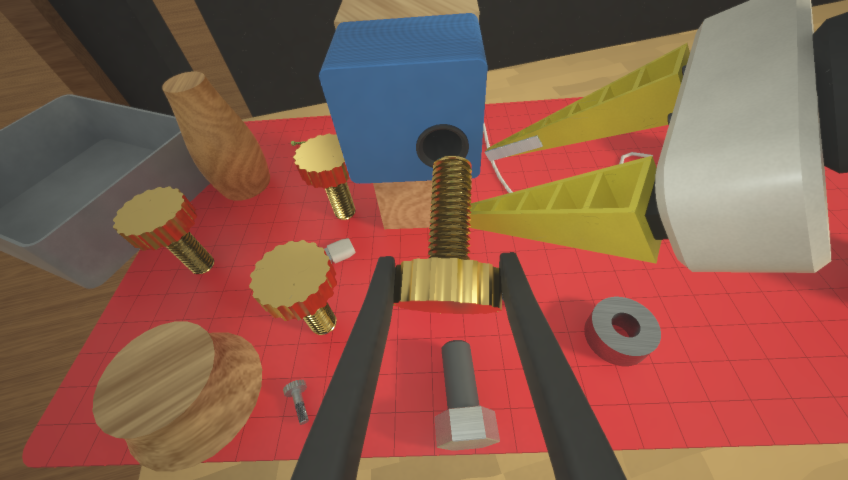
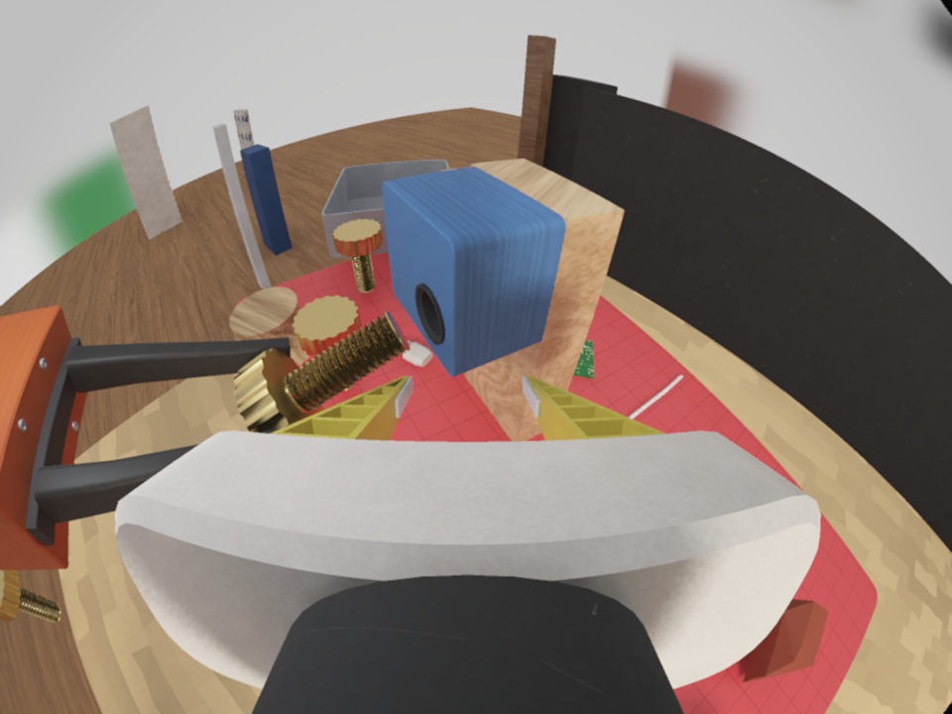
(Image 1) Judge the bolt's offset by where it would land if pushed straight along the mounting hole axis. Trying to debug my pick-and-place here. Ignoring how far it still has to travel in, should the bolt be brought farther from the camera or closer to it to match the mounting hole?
Farther
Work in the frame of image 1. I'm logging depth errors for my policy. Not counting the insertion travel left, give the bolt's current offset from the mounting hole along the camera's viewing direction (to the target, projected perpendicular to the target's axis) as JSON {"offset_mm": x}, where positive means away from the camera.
{"offset_mm": -1.5}
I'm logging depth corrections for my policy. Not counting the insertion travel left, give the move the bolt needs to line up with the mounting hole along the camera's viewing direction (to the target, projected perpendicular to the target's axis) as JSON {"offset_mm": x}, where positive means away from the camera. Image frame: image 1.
{"offset_mm": 1.5}
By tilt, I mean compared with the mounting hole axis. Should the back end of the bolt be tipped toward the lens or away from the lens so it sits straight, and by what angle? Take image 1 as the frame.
Toward the lens, 21°
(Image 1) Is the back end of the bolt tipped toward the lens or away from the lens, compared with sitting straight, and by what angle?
Away from the lens, 21°
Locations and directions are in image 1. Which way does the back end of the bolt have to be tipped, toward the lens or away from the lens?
Toward the lens
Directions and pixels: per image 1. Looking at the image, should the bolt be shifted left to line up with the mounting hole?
Yes
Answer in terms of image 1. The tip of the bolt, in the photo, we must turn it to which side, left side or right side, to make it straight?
left
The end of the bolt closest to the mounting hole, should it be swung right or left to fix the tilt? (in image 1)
It should be swung left.
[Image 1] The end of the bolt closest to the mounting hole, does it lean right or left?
It leans right.
